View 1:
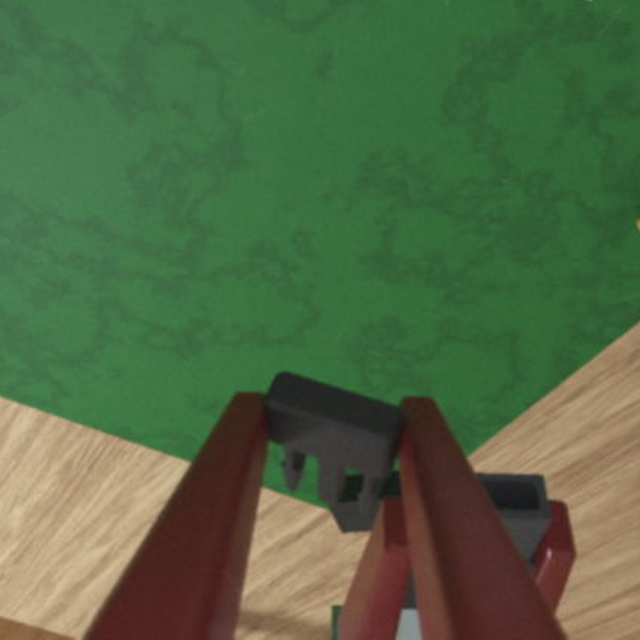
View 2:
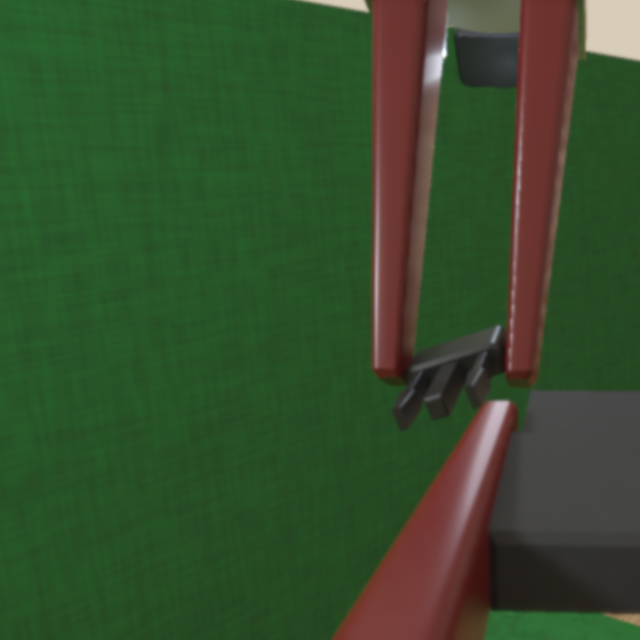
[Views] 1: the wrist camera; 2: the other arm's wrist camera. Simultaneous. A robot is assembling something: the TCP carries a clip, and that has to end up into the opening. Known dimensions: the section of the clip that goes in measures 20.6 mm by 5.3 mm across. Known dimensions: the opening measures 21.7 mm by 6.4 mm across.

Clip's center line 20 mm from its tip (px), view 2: (453, 373)
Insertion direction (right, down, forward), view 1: [0.00, 0.65, 0.76]
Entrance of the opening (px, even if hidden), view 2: (592, 413)
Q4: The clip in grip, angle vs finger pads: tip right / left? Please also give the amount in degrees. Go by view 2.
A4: 0°
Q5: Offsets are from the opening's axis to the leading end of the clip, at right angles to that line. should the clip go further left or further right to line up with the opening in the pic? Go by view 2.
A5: further right
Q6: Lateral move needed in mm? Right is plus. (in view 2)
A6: 31.9 mm
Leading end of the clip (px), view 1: (331, 493)
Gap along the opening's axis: 0.2 mm
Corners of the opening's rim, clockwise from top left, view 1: (434, 479), (536, 482), (540, 510), (436, 507)
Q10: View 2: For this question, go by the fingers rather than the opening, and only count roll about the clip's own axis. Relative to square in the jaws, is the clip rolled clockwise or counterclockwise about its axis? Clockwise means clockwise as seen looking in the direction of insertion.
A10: Clockwise
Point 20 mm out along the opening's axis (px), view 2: (592, 377)
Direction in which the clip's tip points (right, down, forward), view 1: [0.00, 0.65, 0.76]
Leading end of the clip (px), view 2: (436, 408)
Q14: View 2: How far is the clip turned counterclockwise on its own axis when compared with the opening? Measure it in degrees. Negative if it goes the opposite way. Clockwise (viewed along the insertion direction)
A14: -19
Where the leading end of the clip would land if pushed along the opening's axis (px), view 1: (331, 493)
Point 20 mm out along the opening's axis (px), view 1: (504, 448)
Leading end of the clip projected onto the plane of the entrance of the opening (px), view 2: (436, 408)
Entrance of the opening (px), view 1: (486, 494)
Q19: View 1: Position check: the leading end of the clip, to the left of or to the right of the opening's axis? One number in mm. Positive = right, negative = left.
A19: -31.8
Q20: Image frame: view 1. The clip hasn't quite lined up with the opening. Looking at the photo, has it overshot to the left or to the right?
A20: It has overshot to the left.
